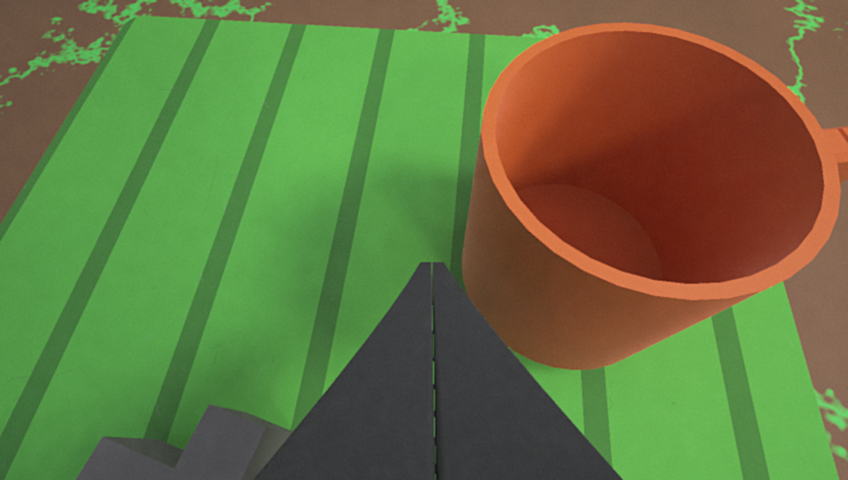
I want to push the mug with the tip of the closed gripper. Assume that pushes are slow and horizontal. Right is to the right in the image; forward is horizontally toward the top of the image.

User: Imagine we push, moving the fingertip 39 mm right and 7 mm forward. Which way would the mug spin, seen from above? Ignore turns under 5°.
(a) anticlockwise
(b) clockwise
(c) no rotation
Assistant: a

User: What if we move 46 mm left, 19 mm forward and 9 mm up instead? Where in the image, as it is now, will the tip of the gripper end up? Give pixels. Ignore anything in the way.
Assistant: (254, 207)

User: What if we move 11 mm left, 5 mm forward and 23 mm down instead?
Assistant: (396, 296)
